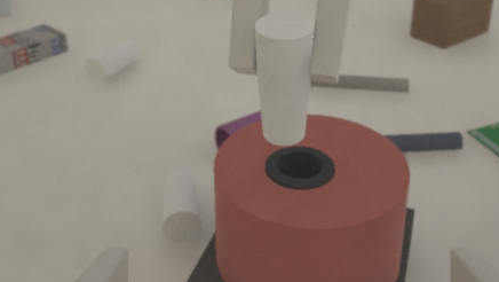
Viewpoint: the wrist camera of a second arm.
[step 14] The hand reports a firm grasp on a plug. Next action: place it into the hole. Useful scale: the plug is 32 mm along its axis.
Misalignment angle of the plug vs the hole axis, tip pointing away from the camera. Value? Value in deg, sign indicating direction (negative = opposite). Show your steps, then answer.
If it were straight, the plug would be seen about 58° from end-on
It's seen about 53° from end-on
Its back end leans 58 - 53 = 5° nearer to the camera, so its tip points further from the camera
Final answer: 5
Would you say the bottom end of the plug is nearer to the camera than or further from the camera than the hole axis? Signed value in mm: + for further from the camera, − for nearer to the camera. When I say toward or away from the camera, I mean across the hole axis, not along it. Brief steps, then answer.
Tip at [284, 132], hole at [299, 164]
Gap along the axis ≈ 22.2 mm
Pushed straight in, it lands at [282, 200]
Its miss has a component of 36.5 px nearer to the camera
Scale that way ≈ 2.05 px/mm
Offset = 36.5 / 2.05 = 17.8 mm
Final answer: -17.8
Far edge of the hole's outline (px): [300, 151]
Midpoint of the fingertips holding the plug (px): [283, 74]
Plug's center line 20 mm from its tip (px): [284, 69]
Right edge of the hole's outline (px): [323, 165]
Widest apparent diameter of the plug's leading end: 41 px
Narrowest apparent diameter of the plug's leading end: 25 px
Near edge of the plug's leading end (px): [283, 145]
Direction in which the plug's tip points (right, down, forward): [0.01, 0.88, 0.48]
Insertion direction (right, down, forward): [-0.01, 0.92, 0.40]
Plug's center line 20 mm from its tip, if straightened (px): [285, 65]
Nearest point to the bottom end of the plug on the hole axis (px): [302, 101]
